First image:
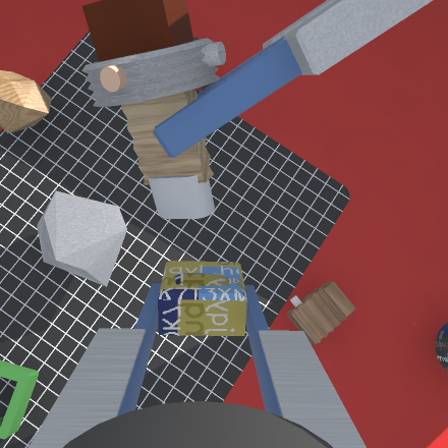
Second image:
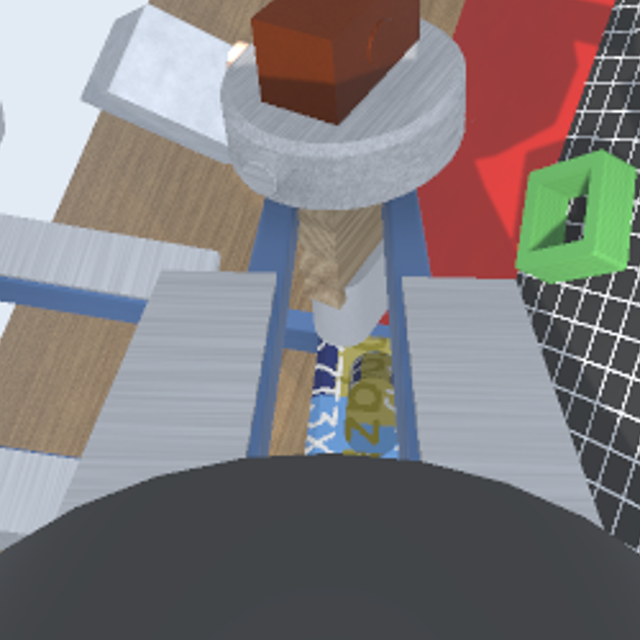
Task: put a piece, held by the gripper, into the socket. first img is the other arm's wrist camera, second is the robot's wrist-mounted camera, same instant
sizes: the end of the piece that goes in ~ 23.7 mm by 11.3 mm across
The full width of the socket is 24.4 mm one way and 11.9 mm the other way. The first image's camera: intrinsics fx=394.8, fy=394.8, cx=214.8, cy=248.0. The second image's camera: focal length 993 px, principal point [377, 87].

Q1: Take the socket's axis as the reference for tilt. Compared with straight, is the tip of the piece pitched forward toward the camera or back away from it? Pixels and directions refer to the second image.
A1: The tip is pitched forward toward the camera.
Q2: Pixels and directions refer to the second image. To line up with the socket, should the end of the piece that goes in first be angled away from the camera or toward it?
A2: away
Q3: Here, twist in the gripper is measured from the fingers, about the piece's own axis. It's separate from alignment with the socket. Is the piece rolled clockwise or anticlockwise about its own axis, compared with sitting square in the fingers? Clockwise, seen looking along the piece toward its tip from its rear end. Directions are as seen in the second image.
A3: Clockwise
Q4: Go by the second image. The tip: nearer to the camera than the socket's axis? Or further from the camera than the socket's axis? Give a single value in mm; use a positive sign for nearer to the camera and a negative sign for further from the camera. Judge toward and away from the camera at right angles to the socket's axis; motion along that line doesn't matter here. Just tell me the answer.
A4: -5.8
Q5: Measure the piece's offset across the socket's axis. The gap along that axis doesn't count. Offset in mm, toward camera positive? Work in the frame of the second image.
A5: -5.8 mm
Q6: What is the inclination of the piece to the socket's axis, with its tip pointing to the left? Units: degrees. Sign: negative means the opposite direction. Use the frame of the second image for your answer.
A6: -6
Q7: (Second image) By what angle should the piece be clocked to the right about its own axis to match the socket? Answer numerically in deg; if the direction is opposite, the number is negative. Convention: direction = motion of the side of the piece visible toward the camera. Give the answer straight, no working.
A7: 25
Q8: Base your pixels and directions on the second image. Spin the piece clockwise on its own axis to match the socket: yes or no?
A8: No
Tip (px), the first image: [186, 212]
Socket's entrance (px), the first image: [200, 279]
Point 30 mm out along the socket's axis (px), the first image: [201, 213]
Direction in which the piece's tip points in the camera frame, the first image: [0.19, 0.86, 0.48]
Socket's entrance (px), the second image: [374, 402]
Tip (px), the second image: [359, 305]
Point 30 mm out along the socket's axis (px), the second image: [380, 337]
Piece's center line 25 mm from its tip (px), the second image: [353, 212]
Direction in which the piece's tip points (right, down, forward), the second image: [0.04, 0.81, 0.58]
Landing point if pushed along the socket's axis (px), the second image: [355, 375]
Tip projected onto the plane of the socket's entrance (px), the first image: [186, 284]
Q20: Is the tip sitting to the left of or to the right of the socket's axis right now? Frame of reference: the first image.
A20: Left
